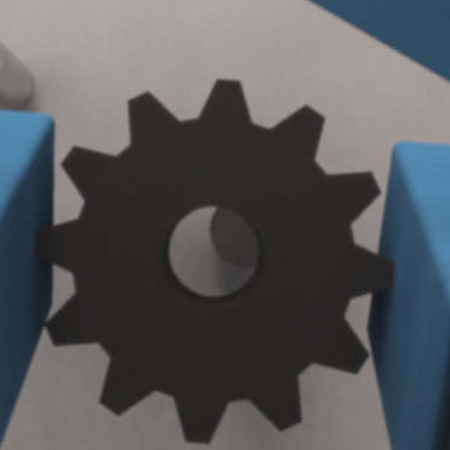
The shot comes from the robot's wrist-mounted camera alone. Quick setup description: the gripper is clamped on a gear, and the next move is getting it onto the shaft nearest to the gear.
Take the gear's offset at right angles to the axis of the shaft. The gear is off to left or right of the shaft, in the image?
Left
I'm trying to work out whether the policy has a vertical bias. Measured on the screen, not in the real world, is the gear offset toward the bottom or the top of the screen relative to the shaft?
Bottom
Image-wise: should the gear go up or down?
Up
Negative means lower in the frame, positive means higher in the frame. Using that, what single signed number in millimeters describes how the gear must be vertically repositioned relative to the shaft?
+2.7 mm
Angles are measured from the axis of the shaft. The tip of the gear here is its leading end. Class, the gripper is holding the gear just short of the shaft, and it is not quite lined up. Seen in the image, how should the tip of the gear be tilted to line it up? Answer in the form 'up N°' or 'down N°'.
down 2.7°
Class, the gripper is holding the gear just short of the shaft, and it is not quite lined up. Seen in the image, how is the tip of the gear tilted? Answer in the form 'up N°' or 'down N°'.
up 2.7°
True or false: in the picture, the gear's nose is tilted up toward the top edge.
True
